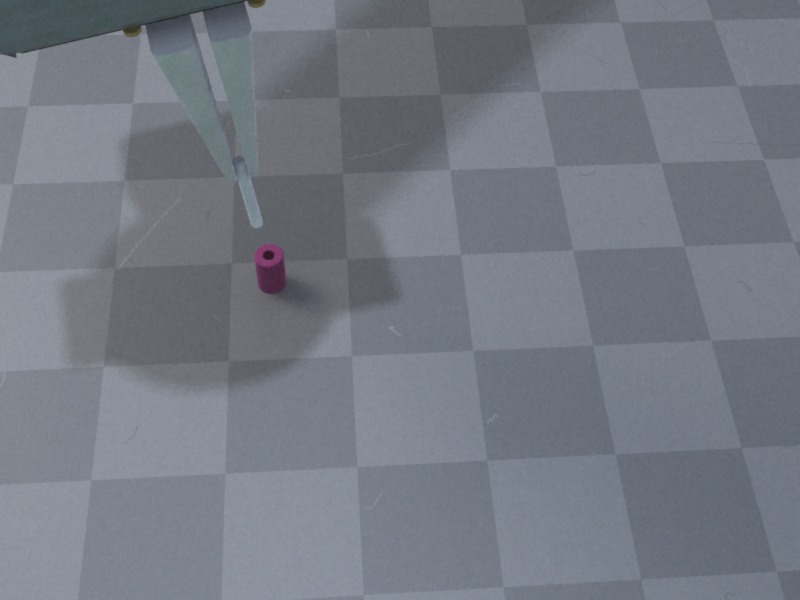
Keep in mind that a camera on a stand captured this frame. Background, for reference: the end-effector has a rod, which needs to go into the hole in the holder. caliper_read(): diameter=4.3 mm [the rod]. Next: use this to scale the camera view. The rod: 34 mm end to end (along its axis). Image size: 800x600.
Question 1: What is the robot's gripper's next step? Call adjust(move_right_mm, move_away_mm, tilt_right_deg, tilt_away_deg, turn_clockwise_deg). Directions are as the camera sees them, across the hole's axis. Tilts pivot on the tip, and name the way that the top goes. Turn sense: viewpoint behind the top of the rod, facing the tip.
adjust(2.7, 9.6, 6, -1, 0)
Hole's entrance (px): (268, 254)
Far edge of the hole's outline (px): (268, 250)
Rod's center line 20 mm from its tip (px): (246, 187)
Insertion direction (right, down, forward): [-0.03, 0.58, 0.82]
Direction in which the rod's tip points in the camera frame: [0.07, 0.57, 0.82]
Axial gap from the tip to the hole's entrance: 31 mm
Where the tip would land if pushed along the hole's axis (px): (264, 275)
